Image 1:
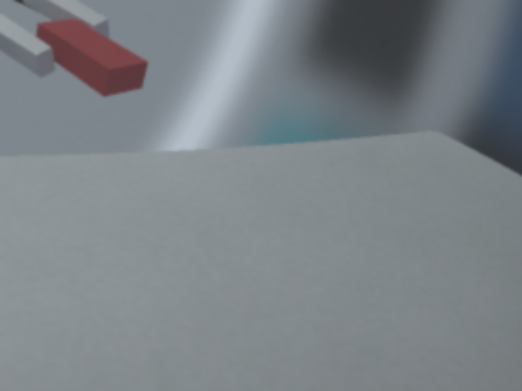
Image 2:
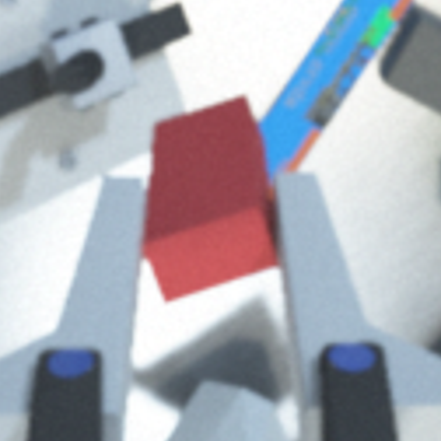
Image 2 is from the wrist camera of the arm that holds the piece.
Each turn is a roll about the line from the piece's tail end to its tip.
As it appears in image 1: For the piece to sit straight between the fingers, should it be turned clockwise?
no
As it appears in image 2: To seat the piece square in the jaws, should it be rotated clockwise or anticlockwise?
clockwise
